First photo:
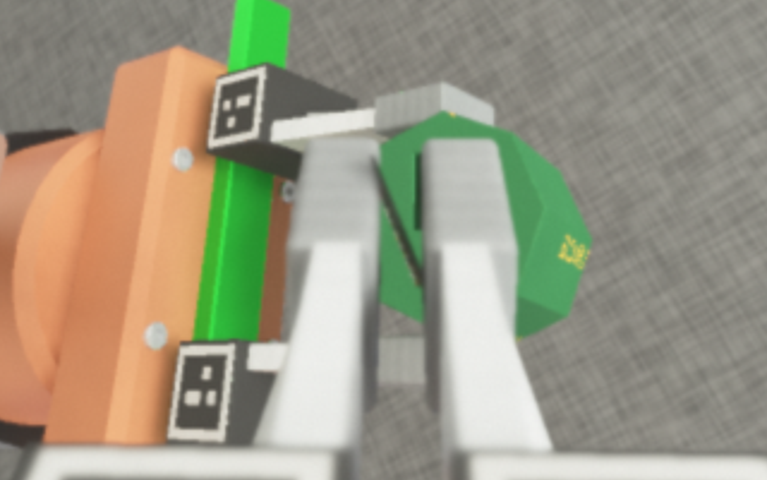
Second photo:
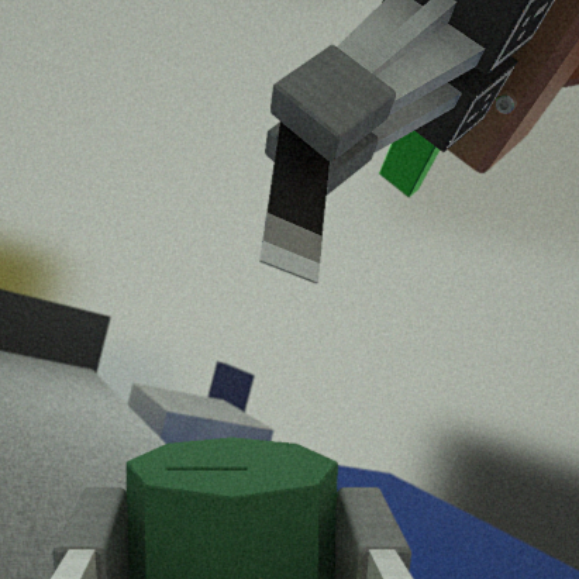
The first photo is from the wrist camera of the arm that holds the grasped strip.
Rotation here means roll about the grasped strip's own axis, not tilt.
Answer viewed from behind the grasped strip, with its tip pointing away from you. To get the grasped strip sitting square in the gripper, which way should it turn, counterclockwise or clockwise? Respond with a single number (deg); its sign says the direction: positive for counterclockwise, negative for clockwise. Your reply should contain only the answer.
-24
